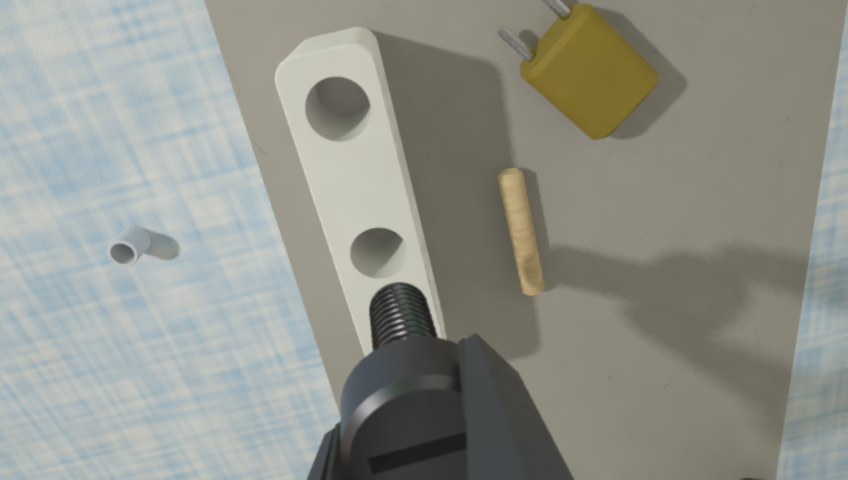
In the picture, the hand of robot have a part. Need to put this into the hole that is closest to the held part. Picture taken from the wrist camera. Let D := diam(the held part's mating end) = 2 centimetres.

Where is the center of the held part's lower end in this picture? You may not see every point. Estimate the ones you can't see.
(398, 307)
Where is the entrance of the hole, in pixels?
(378, 253)
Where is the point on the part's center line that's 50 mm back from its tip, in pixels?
(417, 407)
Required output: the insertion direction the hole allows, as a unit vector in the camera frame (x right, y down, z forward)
[-0.07, -0.44, 0.90]
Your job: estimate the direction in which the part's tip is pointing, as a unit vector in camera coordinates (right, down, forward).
[-0.14, -0.38, 0.92]
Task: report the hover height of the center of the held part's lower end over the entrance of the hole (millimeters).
24 mm
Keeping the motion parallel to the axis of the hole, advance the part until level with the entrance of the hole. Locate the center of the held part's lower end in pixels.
(396, 271)
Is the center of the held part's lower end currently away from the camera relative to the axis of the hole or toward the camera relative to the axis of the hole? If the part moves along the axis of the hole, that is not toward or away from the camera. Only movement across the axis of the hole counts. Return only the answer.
away
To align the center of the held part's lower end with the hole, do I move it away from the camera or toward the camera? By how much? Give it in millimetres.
toward, 8 mm
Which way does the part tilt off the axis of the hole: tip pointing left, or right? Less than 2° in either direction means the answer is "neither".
left
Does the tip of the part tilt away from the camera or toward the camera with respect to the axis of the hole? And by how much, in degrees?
away, 4°
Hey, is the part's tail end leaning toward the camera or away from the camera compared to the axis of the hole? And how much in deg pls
toward, 4°
